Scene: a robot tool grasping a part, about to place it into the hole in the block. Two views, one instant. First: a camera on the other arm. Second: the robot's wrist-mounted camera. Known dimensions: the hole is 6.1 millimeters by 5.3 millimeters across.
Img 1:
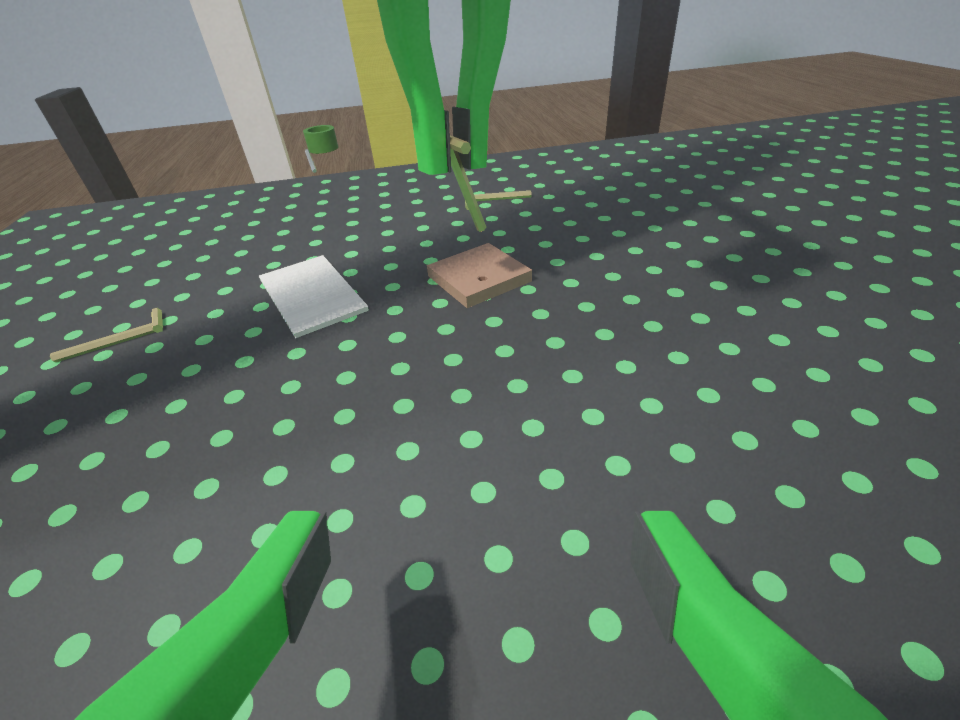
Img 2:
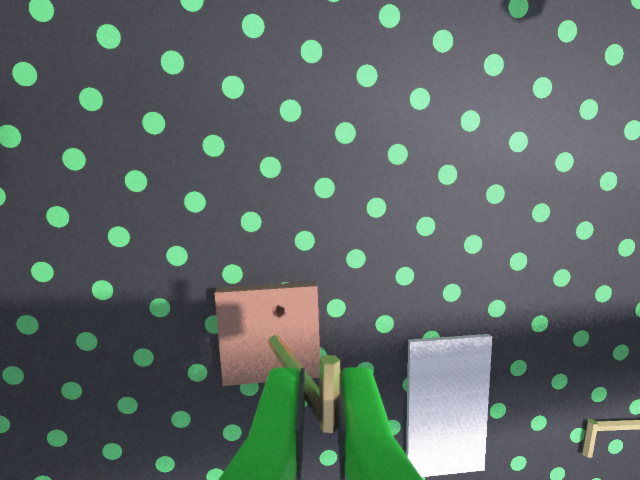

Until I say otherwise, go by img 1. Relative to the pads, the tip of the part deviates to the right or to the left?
right
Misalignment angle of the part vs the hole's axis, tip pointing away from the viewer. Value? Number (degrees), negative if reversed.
8
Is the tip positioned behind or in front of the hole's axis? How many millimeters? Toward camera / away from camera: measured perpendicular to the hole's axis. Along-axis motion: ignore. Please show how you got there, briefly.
Img 1: tip at (481, 229), hole at (482, 277)
Img 2: tip at (274, 340), hole at (278, 311)
Let g be the gap along the axis, d the offset away from img 1's camera, and s the offset to the right in img 1
s ≈ 1.4 mm
In img 1 it looks 27.0 mm out along the axis: 0.86 g + 0.5 d = 27.0
In img 2 it looks 11.3 mm out along the axis: 0.36 g + 0.81 d - 0.46 s = 11.3
Solving: g = 30.8 mm, d = 1.1 mm
So: behind, 1.1 mm
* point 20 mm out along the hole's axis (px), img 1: (480, 247)
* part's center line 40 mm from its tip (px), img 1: (456, 163)
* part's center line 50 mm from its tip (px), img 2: (325, 413)
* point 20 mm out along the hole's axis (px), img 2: (278, 328)
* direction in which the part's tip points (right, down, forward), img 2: [-0.40, -0.20, 0.90]
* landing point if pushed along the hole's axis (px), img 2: (274, 312)
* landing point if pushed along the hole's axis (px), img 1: (484, 276)
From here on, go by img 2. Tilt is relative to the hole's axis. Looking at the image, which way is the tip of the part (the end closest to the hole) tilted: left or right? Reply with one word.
left
